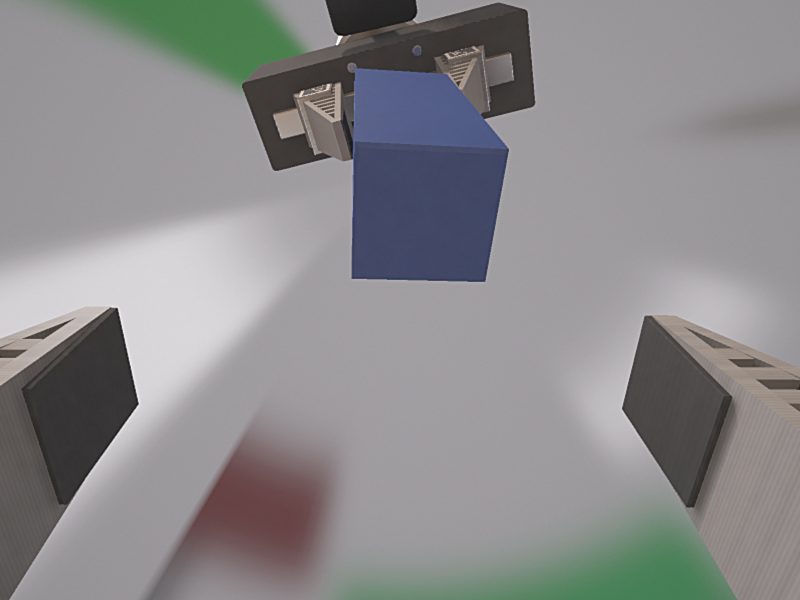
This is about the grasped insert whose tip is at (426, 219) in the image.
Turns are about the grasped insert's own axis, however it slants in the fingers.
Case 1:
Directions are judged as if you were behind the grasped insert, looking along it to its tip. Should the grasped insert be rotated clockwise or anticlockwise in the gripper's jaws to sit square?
clockwise
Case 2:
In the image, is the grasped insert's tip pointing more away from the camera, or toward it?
toward
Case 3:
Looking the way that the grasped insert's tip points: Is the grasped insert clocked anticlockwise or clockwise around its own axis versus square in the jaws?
anticlockwise
